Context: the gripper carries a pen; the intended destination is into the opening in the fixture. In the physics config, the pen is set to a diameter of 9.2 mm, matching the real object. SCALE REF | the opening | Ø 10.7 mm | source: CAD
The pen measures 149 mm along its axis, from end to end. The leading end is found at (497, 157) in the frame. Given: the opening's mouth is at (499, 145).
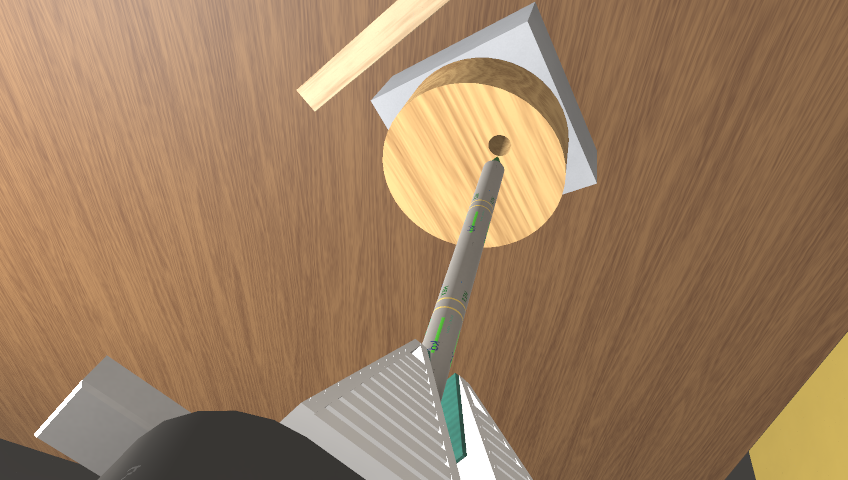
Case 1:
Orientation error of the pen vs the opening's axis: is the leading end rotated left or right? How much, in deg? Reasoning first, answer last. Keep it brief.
Leading end at (497, 157)
50 mm back along its center line: (478, 218)
If it were straight, that would be at (477, 218)
The difference has a component of 0.4 px right
At about 2.68 px/mm, that's 0.4 / 2.68 = 0.1 mm
Its rear end leans asin(0.1 / 50) = 0° that way
Answer: 0°
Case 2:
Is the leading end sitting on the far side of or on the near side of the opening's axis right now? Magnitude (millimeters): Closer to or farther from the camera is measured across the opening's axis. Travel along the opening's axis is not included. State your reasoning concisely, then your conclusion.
Leading end at (497, 157), opening at (499, 145)
Gap along the axis ≈ 10.9 mm
Pushed straight in, it lands at (500, 146)
Its miss has a component of 0.7 px to the far side
Scale that way ≈ 1.96 px/mm
Offset = 0.7 / 1.96 = 0.4 mm
Answer: 0.4 mm to the far side
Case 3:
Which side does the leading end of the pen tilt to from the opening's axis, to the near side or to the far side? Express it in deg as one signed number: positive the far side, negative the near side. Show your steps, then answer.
Leading end at (497, 157)
50 mm back along its center line: (478, 218)
If it were straight, that would be at (477, 218)
The difference has a component of 0.5 px to the near side
At about 2.19 px/mm, that's 0.5 / 2.19 = 0.2 mm
Its rear end leans asin(0.2 / 50) = 0° that way
Answer: 0
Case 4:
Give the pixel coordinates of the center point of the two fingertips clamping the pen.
(424, 377)
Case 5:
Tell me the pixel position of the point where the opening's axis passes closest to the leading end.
(496, 156)
